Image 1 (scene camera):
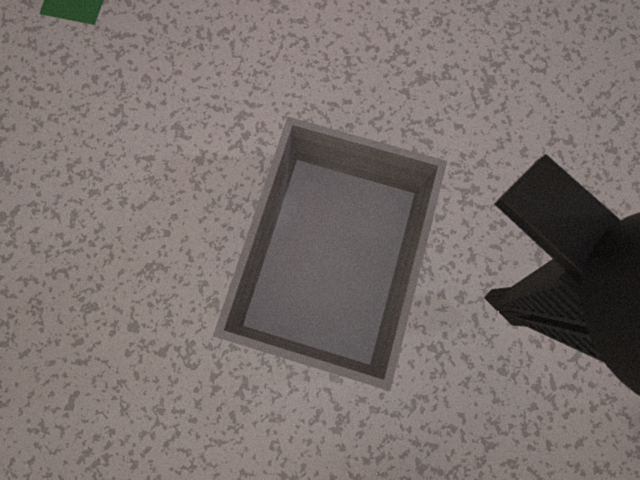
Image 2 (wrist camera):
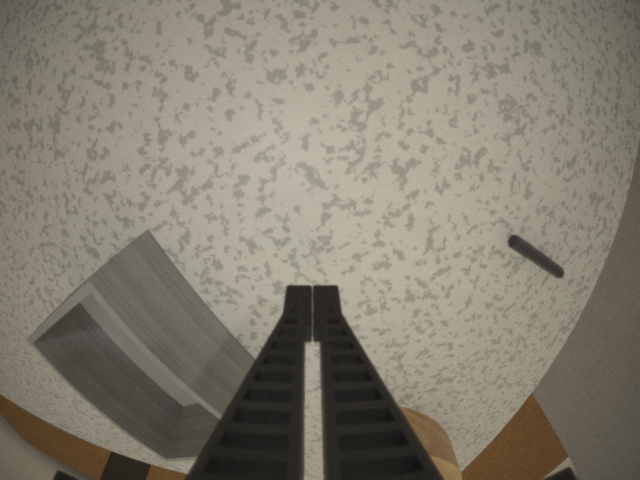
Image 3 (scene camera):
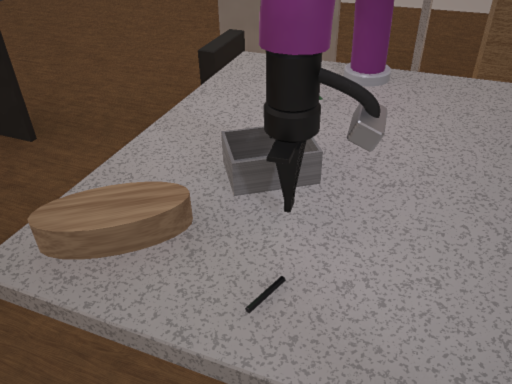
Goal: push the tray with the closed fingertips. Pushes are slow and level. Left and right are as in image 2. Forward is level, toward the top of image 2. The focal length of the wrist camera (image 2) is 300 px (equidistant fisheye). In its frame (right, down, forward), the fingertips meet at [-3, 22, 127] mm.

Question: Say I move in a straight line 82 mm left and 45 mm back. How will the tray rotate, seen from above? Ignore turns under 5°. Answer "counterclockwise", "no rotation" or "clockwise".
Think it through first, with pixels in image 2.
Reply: The push goes from [312, 292] to [167, 356].
In image 2, it goes mostly left.
The center of mass is at [154, 361]. Projected to the push's height, it's at [157, 357].
The push's line passes through the center of mass.
Pushing left, through the center of mass, slides it with almost no turn.
Answer: no rotation
